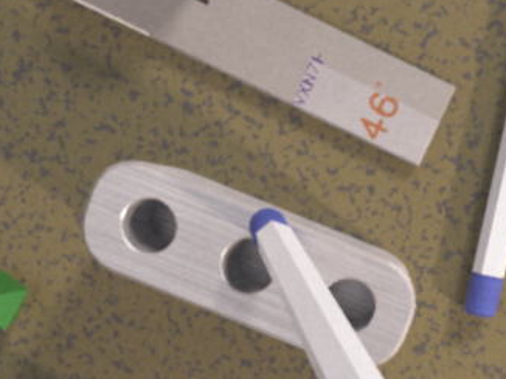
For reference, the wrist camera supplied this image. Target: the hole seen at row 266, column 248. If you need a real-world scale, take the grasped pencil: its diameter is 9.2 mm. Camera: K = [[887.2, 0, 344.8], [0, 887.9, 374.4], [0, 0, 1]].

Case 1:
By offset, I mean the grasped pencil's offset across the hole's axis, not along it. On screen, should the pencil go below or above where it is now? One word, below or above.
below

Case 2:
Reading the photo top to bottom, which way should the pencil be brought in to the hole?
Toward the bottom

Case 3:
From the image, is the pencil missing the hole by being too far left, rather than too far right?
No

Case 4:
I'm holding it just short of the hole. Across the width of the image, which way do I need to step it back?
To the left.

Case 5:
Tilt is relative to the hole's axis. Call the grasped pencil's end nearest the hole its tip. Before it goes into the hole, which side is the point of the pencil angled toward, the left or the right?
It's angled toward the left.

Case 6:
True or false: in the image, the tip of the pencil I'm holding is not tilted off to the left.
False

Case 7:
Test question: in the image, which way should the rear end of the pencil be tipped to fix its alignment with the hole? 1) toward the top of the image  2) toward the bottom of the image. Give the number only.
1

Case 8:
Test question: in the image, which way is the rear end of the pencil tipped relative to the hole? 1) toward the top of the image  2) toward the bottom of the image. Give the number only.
2

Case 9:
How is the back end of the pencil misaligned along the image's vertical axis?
Tilted down
